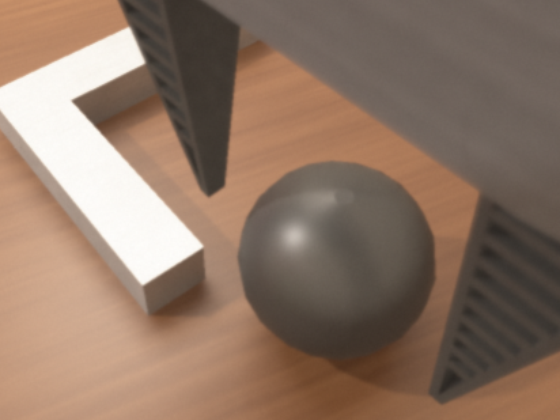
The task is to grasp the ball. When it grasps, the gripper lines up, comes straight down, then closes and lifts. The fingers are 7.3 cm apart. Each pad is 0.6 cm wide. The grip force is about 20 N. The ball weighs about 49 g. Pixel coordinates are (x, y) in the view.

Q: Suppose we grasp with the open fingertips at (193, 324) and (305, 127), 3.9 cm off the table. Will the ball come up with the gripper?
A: No.
